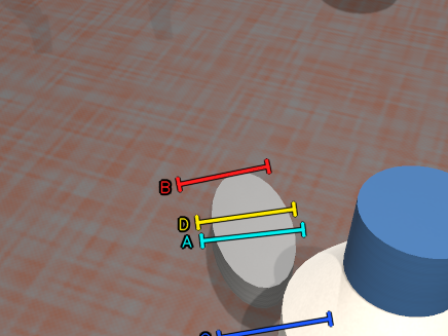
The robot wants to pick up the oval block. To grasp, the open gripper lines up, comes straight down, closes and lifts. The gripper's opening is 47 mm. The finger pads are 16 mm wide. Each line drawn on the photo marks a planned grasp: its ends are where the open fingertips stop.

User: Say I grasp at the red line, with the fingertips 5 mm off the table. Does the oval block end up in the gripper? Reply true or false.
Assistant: false
